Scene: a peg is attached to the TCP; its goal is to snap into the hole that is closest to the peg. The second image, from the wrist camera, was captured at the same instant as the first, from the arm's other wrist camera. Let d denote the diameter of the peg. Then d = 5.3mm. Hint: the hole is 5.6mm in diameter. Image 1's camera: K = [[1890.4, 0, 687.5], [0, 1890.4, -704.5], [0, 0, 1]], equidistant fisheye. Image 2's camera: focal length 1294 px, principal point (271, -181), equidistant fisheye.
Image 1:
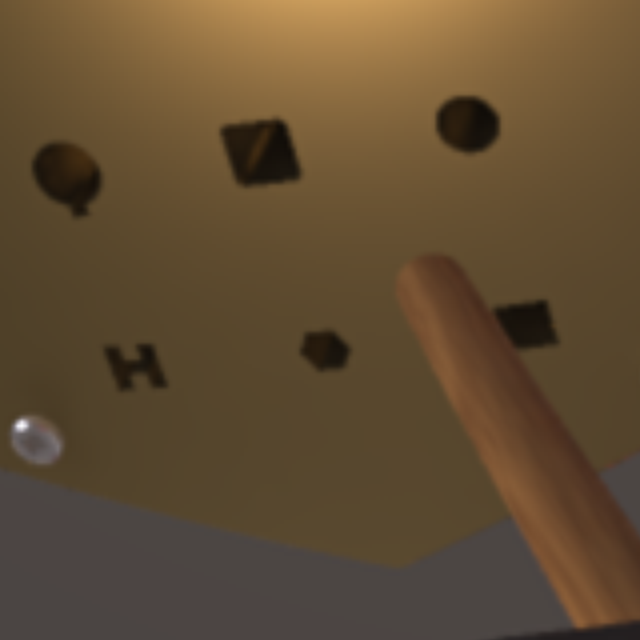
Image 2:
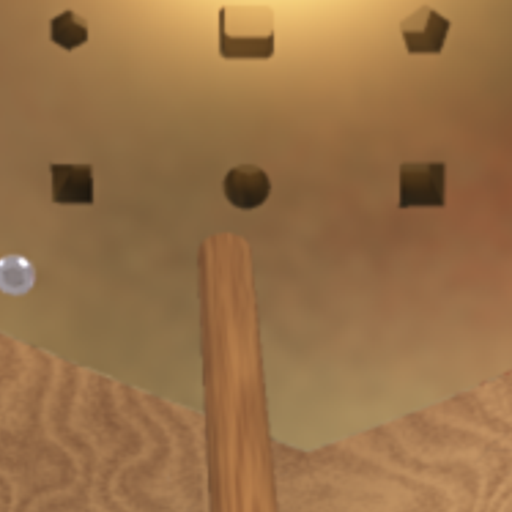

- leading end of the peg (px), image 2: (224, 252)
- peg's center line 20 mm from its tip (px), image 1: (494, 393)
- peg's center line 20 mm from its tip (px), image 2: (234, 395)
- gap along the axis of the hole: 2.48 cm
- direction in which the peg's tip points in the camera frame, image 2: [-0.07, -0.34, 0.94]
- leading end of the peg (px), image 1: (431, 285)
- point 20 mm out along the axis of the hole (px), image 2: (243, 238)
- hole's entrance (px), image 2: (246, 186)
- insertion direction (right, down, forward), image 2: [0.00, 0.01, 1.00]
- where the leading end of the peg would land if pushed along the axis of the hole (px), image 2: (231, 186)
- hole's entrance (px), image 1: (467, 124)

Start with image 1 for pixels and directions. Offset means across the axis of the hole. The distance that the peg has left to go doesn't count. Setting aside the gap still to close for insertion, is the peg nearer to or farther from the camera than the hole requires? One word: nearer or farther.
farther

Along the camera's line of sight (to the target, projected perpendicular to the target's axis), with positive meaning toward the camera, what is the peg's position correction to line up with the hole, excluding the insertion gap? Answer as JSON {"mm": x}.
{"mm": 1.6}

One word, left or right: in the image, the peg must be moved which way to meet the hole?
left

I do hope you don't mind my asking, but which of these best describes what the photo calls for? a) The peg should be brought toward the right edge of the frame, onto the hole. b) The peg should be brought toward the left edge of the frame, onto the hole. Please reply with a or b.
b
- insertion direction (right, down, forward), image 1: [0.01, 0.00, 1.00]
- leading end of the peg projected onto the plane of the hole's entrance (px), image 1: (472, 142)
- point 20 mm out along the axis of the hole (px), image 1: (434, 235)

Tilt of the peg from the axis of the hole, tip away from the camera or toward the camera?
away

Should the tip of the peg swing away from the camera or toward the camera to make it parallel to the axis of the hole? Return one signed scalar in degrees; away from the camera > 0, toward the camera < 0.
-14
